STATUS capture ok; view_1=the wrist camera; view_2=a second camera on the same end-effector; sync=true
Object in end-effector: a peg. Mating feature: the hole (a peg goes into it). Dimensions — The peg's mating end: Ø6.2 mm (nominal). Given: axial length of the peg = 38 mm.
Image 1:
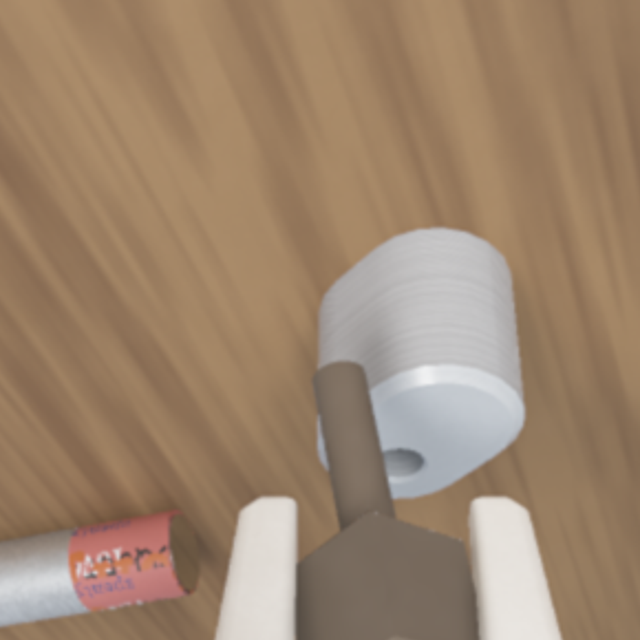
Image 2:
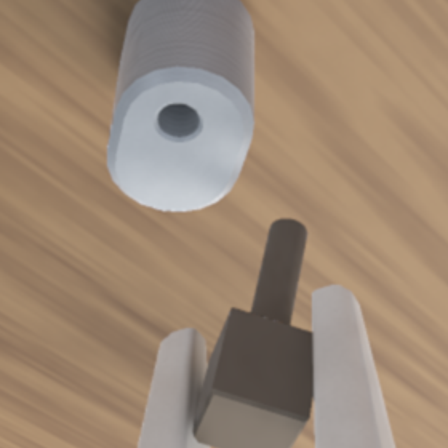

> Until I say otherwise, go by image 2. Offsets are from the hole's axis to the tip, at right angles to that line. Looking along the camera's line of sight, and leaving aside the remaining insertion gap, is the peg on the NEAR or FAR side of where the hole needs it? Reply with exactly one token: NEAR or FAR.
FAR
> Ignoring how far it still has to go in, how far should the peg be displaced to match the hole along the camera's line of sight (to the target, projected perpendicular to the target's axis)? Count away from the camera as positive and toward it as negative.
-17.4 mm
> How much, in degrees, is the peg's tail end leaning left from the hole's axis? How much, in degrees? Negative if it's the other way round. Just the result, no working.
9
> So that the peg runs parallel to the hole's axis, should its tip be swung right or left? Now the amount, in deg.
9° left
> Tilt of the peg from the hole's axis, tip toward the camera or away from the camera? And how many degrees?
1° toward
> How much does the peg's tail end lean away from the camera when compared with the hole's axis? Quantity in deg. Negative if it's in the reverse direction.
1
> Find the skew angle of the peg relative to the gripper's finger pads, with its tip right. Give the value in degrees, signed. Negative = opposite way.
9
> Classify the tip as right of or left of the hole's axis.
right
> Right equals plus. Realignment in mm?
-17.3 mm
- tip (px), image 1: (338, 377)
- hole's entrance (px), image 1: (398, 465)
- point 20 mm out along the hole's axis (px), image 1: (403, 598)
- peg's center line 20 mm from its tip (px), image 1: (368, 526)
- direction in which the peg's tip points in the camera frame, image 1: [-0.16, -0.84, 0.51]
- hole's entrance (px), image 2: (178, 122)
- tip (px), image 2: (288, 232)
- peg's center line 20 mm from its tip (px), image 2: (268, 328)
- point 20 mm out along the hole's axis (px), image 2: (170, 215)
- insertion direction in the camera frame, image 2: [0.02, -0.76, 0.65]
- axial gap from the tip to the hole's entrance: 4.9 mm
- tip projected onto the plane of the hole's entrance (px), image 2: (287, 210)
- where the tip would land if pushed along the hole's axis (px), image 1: (338, 345)
